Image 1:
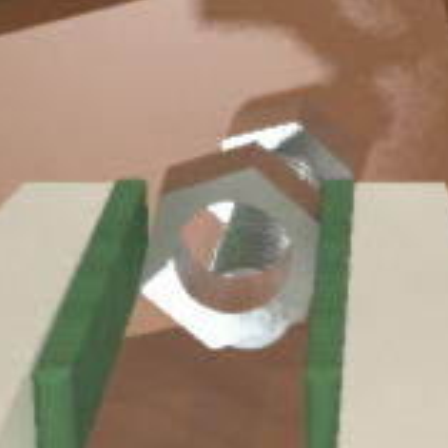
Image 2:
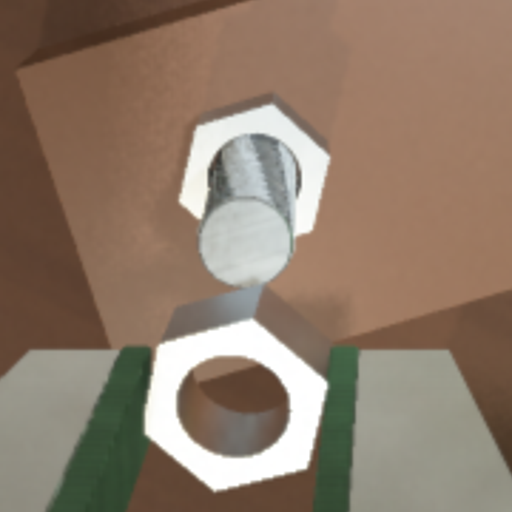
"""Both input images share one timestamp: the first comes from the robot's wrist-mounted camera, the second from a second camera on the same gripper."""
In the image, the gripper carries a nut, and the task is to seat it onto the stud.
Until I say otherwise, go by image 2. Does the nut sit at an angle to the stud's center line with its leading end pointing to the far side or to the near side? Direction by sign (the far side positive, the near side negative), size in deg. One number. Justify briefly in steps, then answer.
Leading end at (246, 364)
10 mm back along its center line: (226, 428)
If it were straight, that would be at (241, 414)
The difference has a component of 17.1 px to the far side
At about 12.91 px/mm, that's 17.1 / 12.91 = 1.3 mm
Its rear end leans asin(1.3 / 10) = 7° that way, so its leading end points to the near side
So: -7
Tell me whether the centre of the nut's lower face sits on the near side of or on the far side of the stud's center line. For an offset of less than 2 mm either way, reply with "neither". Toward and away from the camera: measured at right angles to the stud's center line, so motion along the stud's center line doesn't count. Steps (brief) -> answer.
Image 2: leading end at (246, 364), stud at (245, 243)
Image 1: leading end at (237, 224), stud at (245, 310)
Let g be the gap along the axis, d the offset away from image 2's camera, and s the offset to the right in image 2
s ≈ 1.3 mm
In image 2 it looks 9.5 mm out along the axis: 0.29 g + 0.96 d - 0.02 s = 9.5
In image 1 it looks -6.2 mm out along the axis: 0.55 g - 0.83 d + 0.12 s = -6.2
Solving: g = 2.3 mm, d = 9.2 mm
So: Far side
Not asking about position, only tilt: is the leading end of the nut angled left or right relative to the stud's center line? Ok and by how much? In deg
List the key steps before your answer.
Leading end at (246, 364)
10 mm back along its center line: (226, 428)
If it were straight, that would be at (241, 414)
The difference has a component of 12.7 px left
At about 13.7 px/mm, that's 12.7 / 13.7 = 0.9 mm
Its rear end leans asin(0.9 / 10) = 5° that way, so its leading end points right
So: Right, 5°
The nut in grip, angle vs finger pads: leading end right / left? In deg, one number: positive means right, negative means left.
3
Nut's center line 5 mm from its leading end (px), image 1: (233, 249)
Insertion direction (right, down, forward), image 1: [0.06, -0.29, 0.96]
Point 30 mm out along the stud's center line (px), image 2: (225, 385)
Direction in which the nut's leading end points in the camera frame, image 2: [0.05, -0.29, 0.96]
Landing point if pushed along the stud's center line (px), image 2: (247, 353)
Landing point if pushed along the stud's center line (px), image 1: (242, 210)
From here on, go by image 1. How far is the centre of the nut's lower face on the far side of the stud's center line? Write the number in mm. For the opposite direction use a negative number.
-8.9
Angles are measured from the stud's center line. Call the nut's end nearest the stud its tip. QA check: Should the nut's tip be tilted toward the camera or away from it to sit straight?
The tip should be tilted 8° toward the camera.
